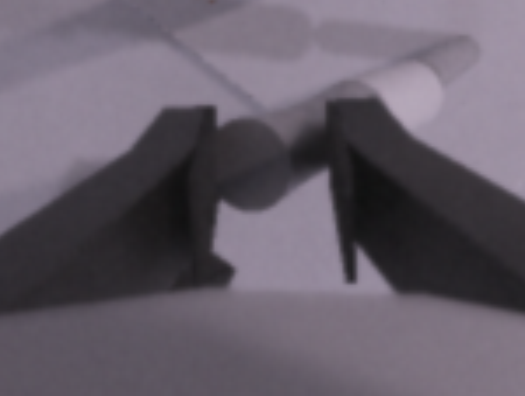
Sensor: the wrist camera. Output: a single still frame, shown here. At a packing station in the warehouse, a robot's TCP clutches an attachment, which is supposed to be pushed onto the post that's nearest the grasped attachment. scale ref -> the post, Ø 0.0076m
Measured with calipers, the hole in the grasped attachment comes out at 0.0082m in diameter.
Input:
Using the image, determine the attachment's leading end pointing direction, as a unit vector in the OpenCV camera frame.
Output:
[0.42, -0.13, 0.90]
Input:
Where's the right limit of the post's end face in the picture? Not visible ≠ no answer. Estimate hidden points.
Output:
(441, 80)
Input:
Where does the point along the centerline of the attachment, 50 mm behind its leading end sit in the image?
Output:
(298, 143)
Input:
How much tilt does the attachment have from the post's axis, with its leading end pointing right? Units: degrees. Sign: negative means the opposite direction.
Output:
4.4
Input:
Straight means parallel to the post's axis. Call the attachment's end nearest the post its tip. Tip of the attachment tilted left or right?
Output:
Right
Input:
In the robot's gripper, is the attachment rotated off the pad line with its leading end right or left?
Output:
Right
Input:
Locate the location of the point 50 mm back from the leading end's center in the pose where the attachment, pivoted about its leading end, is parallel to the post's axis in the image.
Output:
(323, 151)
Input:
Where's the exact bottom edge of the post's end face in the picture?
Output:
(421, 98)
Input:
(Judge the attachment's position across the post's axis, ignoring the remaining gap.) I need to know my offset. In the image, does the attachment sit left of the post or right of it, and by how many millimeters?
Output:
Right of it, 1.1 mm
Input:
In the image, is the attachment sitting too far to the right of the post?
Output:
Yes
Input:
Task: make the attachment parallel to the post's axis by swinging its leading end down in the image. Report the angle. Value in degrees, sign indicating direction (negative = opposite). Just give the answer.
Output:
-1.1
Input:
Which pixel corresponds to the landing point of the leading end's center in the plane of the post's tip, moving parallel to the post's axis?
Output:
(427, 83)
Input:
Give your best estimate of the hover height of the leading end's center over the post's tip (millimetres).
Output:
12.8 mm
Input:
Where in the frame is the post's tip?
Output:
(421, 79)
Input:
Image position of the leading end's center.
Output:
(410, 93)
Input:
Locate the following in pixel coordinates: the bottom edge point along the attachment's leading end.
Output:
(410, 126)
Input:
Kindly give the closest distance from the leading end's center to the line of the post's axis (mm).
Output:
1.3 mm
